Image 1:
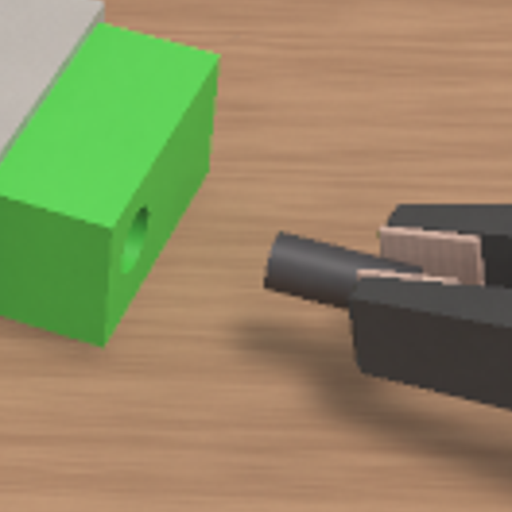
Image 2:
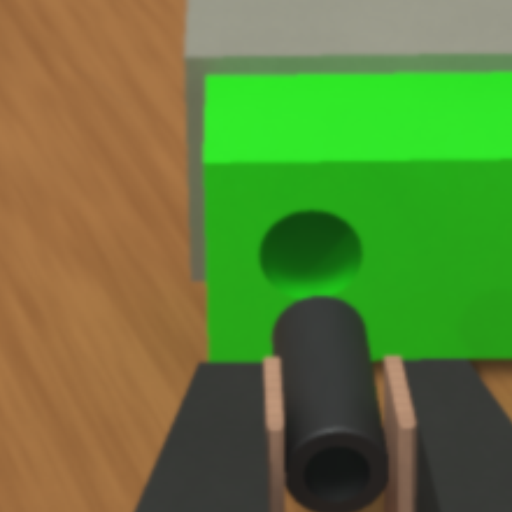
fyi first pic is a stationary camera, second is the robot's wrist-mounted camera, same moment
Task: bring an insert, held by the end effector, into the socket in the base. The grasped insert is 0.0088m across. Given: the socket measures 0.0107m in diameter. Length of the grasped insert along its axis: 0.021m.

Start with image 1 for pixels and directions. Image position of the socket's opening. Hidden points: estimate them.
[135, 240]

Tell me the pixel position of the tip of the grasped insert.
[273, 260]

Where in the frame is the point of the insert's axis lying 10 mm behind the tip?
[340, 277]

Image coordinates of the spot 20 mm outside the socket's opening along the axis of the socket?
[262, 277]

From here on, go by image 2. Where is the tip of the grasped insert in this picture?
[319, 336]

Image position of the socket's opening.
[310, 255]

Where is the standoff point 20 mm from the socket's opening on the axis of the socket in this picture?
[318, 364]

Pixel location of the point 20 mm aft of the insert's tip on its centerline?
[335, 465]

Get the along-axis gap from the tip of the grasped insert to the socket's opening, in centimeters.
2.14 cm

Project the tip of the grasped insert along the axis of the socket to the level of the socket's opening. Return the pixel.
[310, 221]

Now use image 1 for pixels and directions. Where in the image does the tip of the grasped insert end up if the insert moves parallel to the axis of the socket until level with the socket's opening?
[136, 220]

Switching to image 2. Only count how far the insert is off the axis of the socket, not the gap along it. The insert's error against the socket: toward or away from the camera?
Toward

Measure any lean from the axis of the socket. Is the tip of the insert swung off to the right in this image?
No.

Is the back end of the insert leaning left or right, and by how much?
Right, 2°

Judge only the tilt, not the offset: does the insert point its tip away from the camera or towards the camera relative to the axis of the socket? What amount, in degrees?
away, 1°

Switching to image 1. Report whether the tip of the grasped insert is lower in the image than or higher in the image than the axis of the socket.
higher

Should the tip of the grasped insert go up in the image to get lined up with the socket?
no
